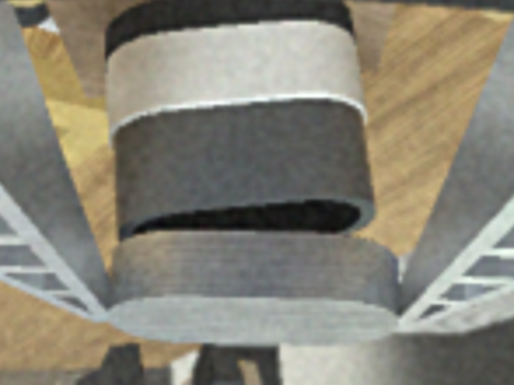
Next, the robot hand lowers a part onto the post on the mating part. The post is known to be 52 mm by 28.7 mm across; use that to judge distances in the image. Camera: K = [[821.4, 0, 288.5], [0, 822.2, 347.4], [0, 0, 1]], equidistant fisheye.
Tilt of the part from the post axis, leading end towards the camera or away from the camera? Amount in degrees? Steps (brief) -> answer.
If it were straight, the part would be seen about 74° from end-on
It's seen about 70° from end-on
Its rear end leans 74 - 70 = 4° towards the camera, so its leading end points away from the camera
Final answer: Away, 4 degrees

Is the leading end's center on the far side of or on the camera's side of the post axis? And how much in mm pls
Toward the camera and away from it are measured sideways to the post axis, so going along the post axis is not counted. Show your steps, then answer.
Leading end at x=254, y=262, post at x=247, y=227
Gap along the axis ≈ 5.8 mm
Pushed straight on, it lands at x=252, y=235
Its miss has a component of 8.3 px away from the camera
Scale that way ≈ 1.54 px/mm
Offset = 8.3 / 1.54 = 5.4 mm
Final answer: Far side, 5.4 mm

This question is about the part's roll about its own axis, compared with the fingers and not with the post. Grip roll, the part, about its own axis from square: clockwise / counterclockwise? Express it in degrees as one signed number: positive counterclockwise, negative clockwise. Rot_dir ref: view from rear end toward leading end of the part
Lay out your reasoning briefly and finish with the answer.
Across its leading end, its midline runs from x=113, y=259 to x=395, y=266
Square in the fingers, that would run from x=113, y=259 to x=395, y=266
So it's rolled about 0°
Final answer: 0

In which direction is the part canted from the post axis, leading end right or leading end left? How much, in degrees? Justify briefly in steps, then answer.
Leading end at x=254, y=262
10 mm back along its center line: x=253, y=309
If it were straight, that would be at x=259, y=309
The difference has a component of 5.9 px left
At about 4.99 px/mm, that's 5.9 / 4.99 = 1.2 mm
Its rear end leans asin(1.2 / 10) = 7° that way, so its leading end points right
Final answer: Right, 7 degrees
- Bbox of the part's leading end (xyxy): [112, 229, 397, 289]
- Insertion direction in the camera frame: [-0.11, -0.98, 0.17]
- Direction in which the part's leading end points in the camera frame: [0.01, -0.97, 0.24]
